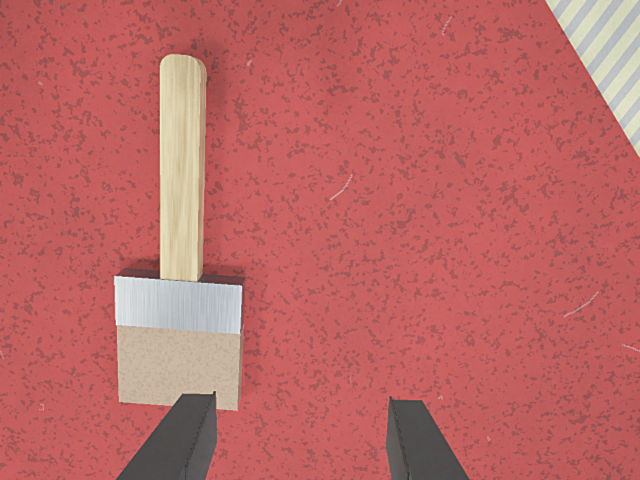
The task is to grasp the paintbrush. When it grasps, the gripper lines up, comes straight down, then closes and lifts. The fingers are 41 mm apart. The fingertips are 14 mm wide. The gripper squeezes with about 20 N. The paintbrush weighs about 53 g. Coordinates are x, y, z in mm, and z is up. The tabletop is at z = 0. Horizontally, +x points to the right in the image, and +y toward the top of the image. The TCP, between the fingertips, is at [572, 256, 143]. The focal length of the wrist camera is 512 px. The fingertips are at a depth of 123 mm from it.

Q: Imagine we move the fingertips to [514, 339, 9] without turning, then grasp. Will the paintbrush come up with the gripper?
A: Yes
